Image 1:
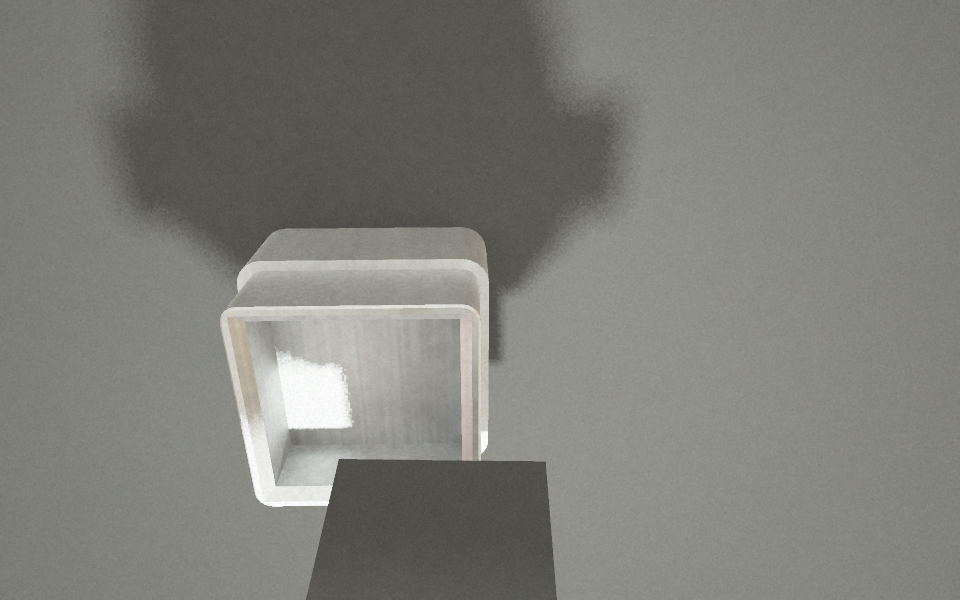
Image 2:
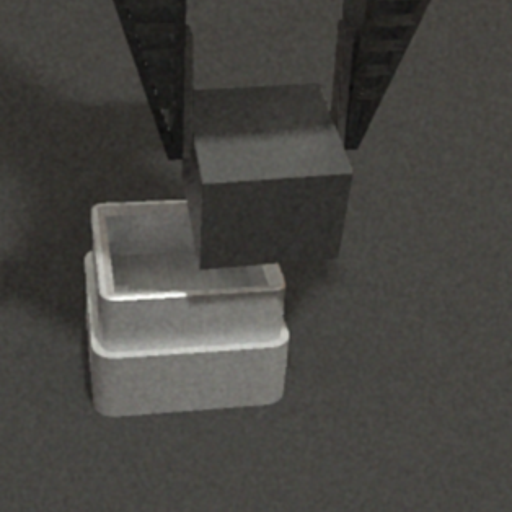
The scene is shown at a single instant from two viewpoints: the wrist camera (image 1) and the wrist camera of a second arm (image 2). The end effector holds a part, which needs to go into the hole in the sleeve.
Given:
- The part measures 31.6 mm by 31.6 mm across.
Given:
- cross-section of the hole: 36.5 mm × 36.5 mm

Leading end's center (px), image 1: (445, 516)
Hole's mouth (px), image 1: (360, 414)
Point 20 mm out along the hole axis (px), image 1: (340, 494)
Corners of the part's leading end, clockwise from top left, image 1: (339, 457), (545, 460), (534, 566), (363, 563)
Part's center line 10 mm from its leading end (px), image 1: (441, 574)
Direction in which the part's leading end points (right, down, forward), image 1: [0.01, -0.63, 0.78]
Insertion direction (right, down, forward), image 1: [-0.03, -0.44, 0.90]
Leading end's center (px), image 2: (256, 216)
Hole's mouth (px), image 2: (183, 243)
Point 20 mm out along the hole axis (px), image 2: (185, 172)
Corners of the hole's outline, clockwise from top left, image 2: (105, 209), (242, 203), (270, 280), (114, 289)
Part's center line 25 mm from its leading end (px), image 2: (264, 133)
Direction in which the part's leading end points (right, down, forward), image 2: [-0.05, 0.73, 0.68]
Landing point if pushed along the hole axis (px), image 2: (253, 265)
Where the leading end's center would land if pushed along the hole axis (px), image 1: (447, 462)
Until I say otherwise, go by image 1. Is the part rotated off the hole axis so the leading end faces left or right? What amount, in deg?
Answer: Right, 0.3°
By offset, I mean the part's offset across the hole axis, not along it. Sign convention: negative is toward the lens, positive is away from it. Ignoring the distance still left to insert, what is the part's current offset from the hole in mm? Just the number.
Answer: 9
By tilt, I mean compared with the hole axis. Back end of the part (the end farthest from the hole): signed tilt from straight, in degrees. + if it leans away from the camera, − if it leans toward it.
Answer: 13.1°
